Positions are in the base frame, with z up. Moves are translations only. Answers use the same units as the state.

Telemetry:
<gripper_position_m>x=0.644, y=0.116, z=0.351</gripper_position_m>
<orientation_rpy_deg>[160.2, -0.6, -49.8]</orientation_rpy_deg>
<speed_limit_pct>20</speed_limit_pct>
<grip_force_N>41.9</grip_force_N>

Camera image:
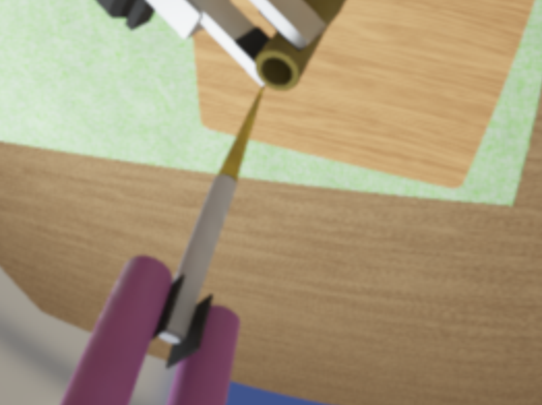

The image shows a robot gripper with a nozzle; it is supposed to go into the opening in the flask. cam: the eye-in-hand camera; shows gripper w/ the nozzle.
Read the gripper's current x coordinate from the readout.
0.644
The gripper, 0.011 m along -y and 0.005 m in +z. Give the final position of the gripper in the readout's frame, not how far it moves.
x=0.644, y=0.105, z=0.356
